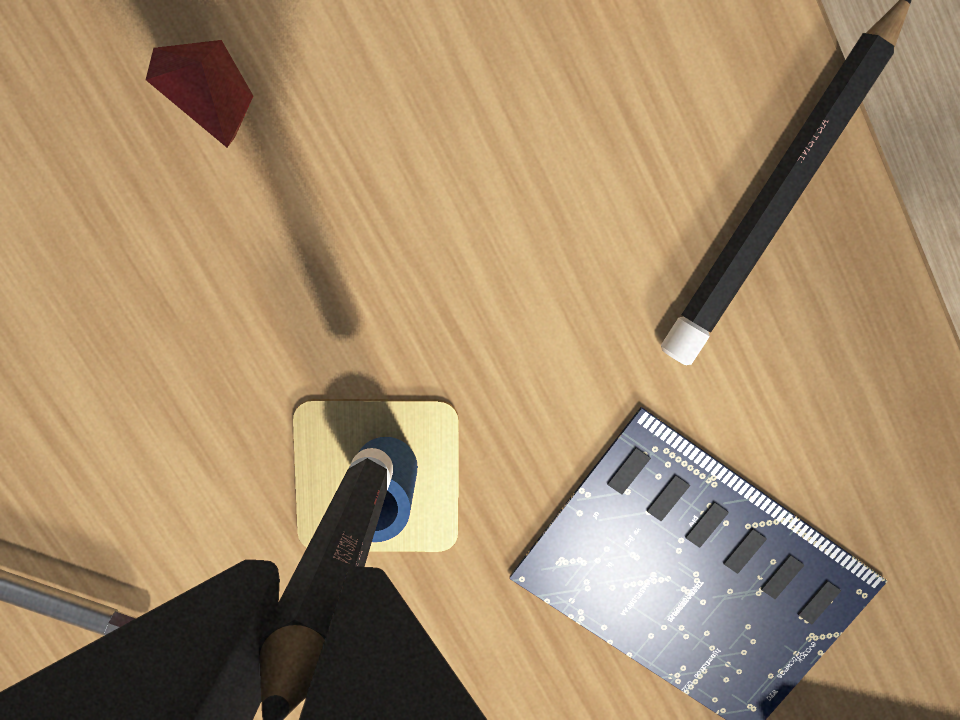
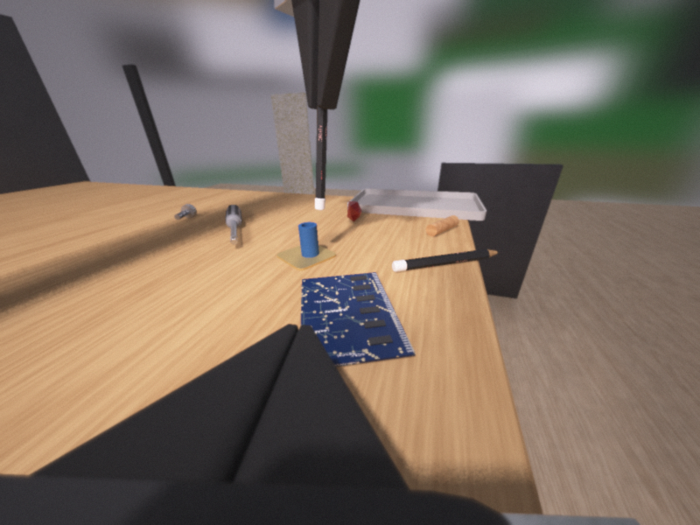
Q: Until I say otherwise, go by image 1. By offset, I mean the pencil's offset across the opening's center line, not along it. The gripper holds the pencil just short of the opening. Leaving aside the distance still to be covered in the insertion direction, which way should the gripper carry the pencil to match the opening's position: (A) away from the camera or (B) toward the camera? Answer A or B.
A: A
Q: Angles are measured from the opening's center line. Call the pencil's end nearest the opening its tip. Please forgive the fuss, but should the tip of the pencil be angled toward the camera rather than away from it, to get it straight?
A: Yes
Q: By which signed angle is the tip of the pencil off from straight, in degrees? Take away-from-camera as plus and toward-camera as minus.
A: +6°
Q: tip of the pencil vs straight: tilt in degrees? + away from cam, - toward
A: +6°
